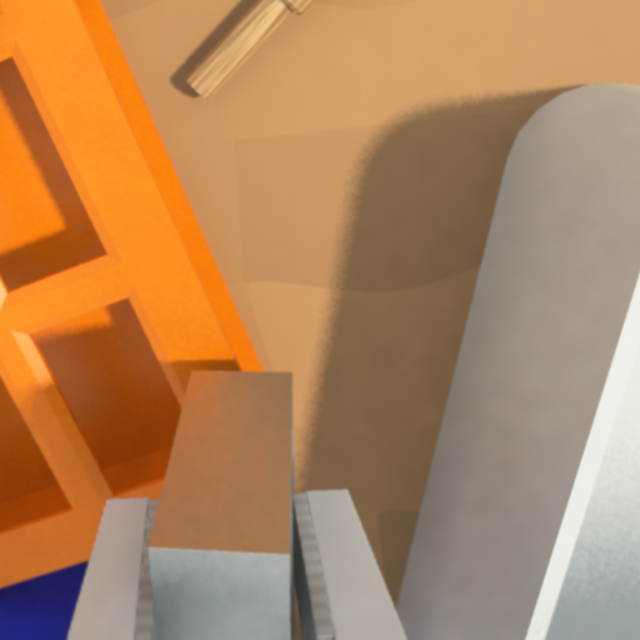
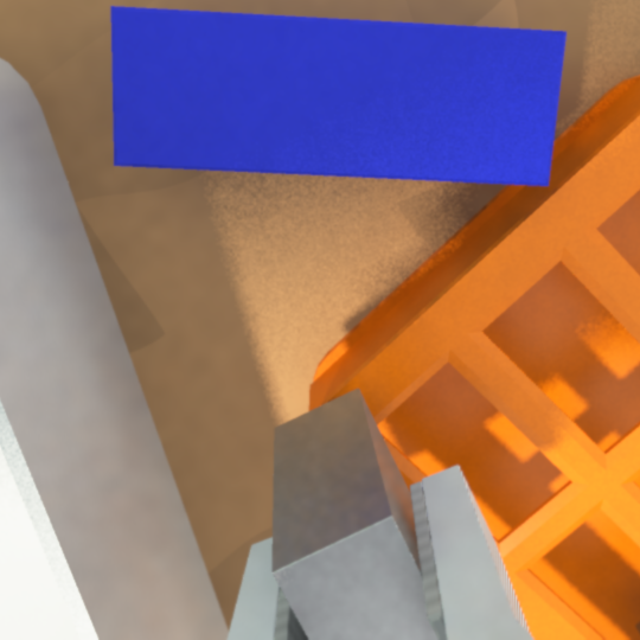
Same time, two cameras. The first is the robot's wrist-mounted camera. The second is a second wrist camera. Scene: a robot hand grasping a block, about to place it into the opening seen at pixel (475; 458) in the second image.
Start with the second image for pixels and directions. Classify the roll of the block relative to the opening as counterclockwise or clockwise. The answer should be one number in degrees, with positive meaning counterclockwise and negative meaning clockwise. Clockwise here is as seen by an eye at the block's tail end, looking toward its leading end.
-20
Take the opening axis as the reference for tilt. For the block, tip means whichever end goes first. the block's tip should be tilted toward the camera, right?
yes
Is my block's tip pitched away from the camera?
Yes.
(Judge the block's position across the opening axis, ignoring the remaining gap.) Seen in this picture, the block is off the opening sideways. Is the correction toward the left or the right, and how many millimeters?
Toward the right, 22 mm
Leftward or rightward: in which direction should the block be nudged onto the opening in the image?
Rightward
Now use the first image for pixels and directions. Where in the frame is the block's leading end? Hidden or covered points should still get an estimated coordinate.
(245, 455)
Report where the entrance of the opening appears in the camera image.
(119, 404)
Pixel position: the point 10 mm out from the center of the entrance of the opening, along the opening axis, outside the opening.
(110, 439)
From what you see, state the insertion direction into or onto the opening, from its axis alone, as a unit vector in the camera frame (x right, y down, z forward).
[0.05, -0.28, 0.96]
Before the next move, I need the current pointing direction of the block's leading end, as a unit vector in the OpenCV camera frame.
[0.12, -0.31, 0.94]
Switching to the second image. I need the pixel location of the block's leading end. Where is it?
(355, 483)
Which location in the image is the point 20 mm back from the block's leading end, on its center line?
(368, 555)
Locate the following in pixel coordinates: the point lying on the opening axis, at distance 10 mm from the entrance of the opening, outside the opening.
(487, 491)
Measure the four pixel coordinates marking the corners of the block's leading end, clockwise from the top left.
(274, 427), (358, 387), (432, 536), (351, 574)
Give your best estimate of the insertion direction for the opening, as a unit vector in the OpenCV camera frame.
[-0.03, -0.23, 0.97]
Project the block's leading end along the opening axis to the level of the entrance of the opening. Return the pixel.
(354, 470)
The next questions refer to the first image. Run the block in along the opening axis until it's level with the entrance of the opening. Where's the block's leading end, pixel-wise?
(244, 440)
